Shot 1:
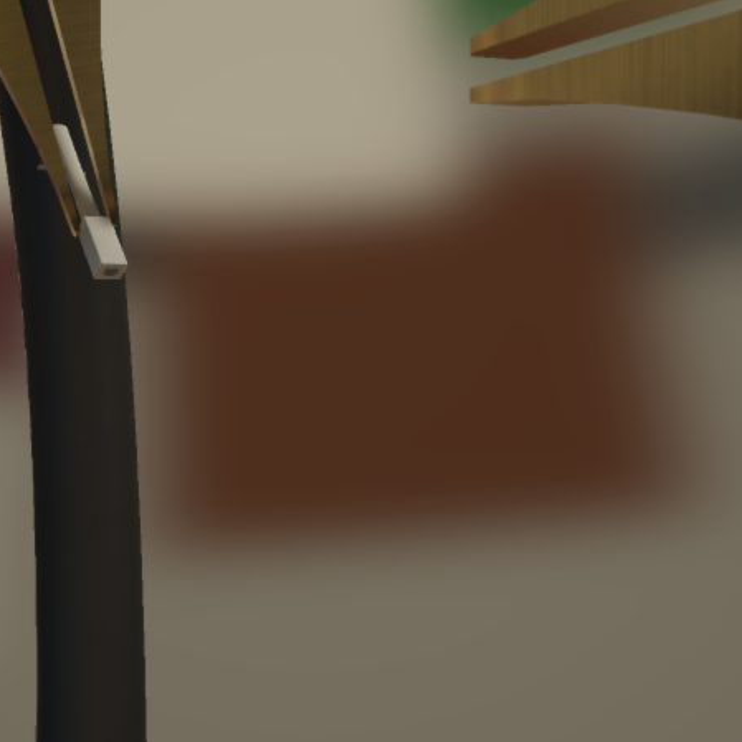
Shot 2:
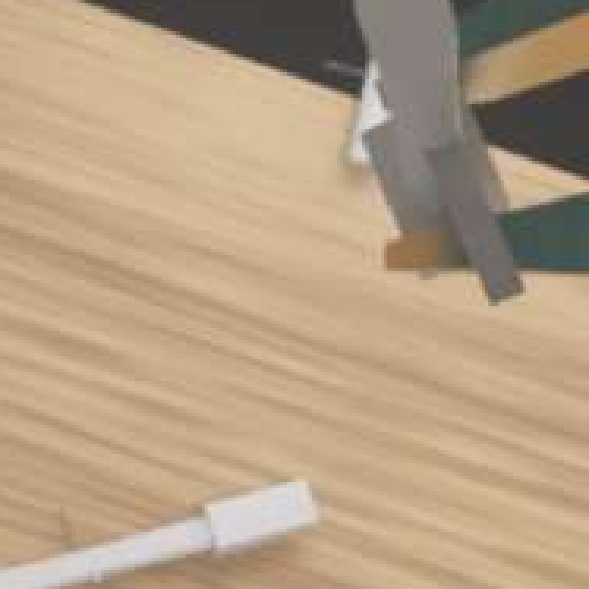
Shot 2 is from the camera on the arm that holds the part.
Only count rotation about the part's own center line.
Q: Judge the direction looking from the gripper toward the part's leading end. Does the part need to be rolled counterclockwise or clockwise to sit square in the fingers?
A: Clockwise
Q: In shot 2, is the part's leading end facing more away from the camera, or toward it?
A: Away
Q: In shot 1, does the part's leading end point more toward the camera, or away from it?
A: Toward
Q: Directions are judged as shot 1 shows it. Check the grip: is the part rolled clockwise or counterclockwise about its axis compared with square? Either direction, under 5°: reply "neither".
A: Clockwise
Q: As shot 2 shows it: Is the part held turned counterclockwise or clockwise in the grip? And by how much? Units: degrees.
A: Counterclockwise, 23°
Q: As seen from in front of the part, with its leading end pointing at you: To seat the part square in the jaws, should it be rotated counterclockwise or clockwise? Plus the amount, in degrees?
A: Counterclockwise, 23°
